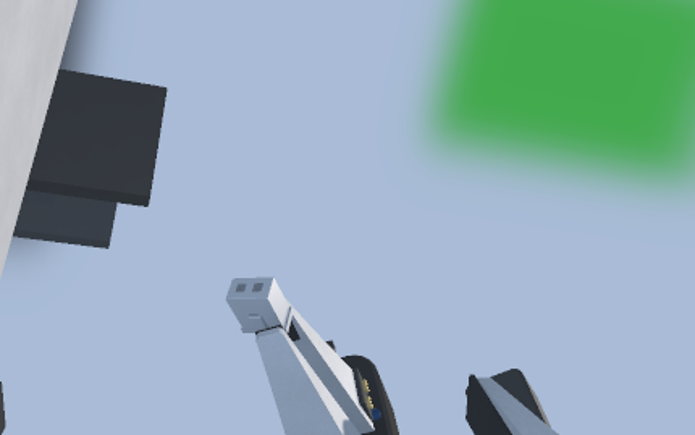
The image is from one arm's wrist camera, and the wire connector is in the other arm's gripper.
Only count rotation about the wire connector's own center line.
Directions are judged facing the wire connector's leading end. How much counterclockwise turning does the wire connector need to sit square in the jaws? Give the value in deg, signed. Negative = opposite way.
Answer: 18
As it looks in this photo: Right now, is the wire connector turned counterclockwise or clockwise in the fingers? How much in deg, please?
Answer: Clockwise, 18°
